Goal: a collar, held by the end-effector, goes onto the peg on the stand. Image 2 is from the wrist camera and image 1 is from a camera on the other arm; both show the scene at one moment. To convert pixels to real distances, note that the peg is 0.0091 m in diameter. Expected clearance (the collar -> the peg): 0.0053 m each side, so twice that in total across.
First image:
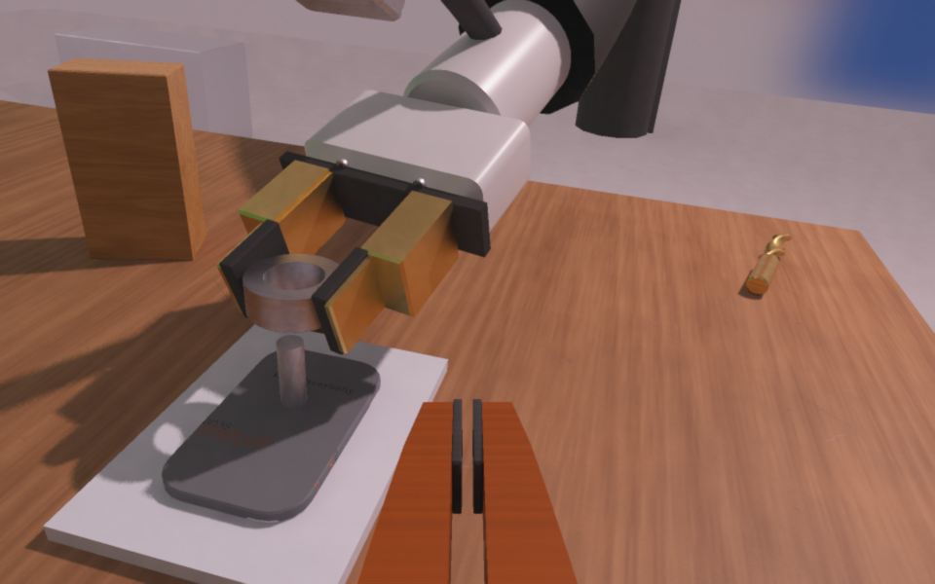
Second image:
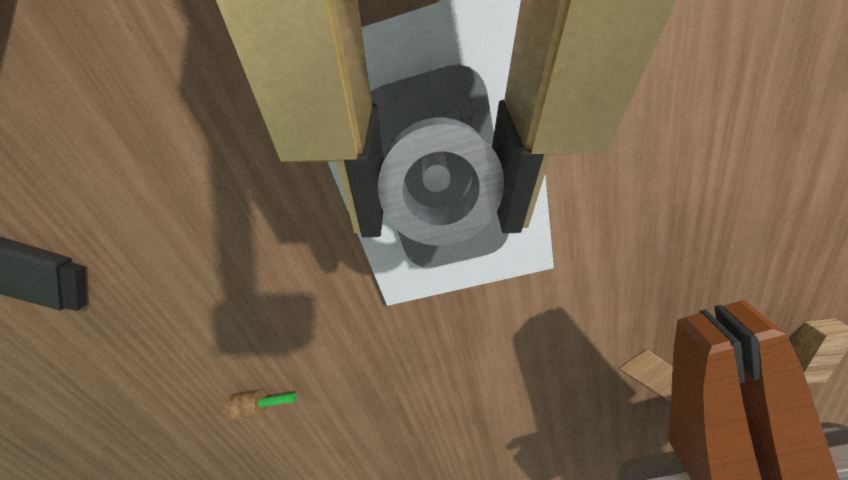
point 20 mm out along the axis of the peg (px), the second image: (440, 201)
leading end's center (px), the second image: (438, 176)
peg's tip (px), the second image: (436, 178)
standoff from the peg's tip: 12 mm
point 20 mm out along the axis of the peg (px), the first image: (286, 290)
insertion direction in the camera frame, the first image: [-0.07, 0.87, 0.48]
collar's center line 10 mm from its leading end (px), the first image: (294, 281)
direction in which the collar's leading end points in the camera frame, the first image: [-0.07, 0.87, 0.48]
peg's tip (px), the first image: (290, 342)

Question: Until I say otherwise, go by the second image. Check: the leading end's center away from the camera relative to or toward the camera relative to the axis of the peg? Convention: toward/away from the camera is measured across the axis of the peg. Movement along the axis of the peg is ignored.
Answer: toward
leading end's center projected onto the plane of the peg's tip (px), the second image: (436, 165)

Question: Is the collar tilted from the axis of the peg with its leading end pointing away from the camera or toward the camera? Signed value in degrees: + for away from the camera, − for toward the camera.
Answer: 0
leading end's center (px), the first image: (296, 307)
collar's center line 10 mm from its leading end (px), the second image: (440, 187)
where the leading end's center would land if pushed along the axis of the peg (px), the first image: (298, 336)
